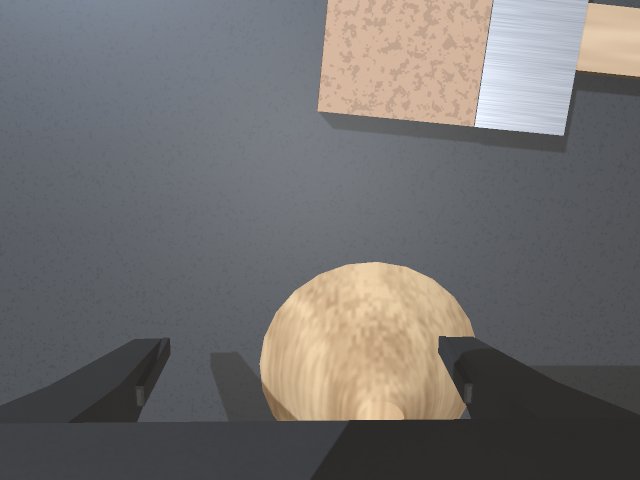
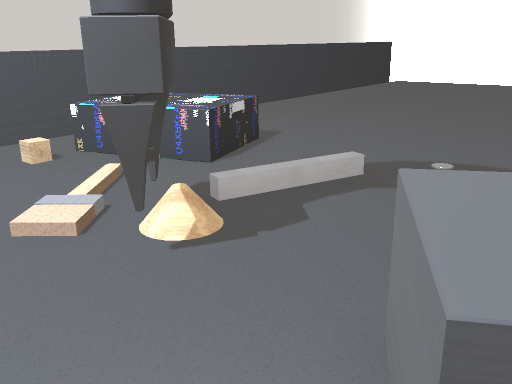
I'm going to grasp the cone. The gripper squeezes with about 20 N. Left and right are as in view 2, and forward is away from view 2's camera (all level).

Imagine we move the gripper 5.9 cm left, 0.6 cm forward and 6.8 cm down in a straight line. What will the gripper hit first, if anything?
The table
